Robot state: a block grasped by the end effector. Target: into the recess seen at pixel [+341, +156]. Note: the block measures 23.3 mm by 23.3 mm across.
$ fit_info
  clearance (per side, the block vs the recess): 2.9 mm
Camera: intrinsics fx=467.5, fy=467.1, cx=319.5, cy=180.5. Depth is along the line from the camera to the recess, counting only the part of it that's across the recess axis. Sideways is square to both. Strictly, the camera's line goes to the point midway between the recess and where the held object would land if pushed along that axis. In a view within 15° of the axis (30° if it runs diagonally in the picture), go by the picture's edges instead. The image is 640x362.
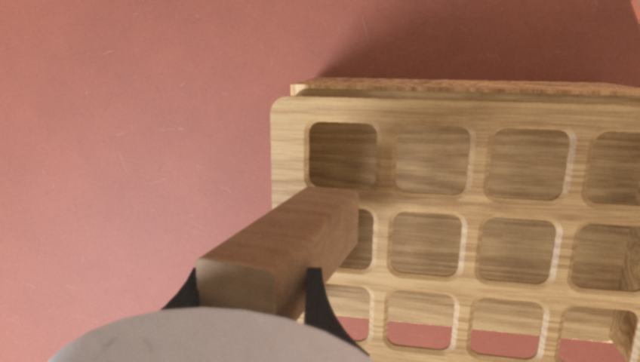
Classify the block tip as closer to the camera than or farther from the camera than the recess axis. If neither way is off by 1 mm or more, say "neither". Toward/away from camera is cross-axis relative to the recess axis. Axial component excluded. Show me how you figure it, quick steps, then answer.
Leading end at (331, 215), recess at (341, 156)
Gap along the axis ≈ 14.2 mm
Pushed straight in, it lands at (335, 204)
Its miss has a component of 45.6 px farther from the camera
Scale that way ≈ 2.22 px/mm
Offset = 45.6 / 2.22 = 20.5 mm
So: farther

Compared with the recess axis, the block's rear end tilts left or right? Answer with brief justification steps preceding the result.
Leading end at (331, 215)
50 mm back along its center line: (277, 264)
If it were straight, that would be at (307, 269)
The difference has a component of 28.7 px left
At about 3.23 px/mm, that's 28.7 / 3.23 = 8.9 mm
Its rear end leans asin(8.9 / 50) = 10° that way, so its leading end points right
So: left
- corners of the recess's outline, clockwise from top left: (308, 121), (377, 124), (374, 191), (308, 187)
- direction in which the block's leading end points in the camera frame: [0.35, -0.24, 0.90]
